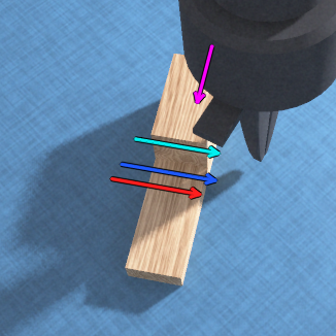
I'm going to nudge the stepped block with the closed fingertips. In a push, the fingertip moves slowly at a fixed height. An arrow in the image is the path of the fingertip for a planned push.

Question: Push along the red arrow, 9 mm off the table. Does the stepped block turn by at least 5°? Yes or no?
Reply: Yes
